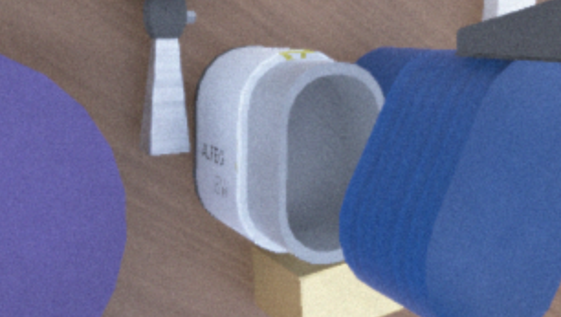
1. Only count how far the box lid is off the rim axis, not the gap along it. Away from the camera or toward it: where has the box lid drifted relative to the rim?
Away from it
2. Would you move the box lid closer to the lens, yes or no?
Yes
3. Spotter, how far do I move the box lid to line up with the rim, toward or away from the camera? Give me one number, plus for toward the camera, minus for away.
+5 mm
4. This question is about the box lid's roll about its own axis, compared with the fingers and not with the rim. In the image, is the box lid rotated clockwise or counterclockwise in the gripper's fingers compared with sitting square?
clockwise
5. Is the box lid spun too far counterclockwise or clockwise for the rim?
Clockwise
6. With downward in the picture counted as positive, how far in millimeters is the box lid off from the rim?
-4 mm
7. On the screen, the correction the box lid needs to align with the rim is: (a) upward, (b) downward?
(b) downward
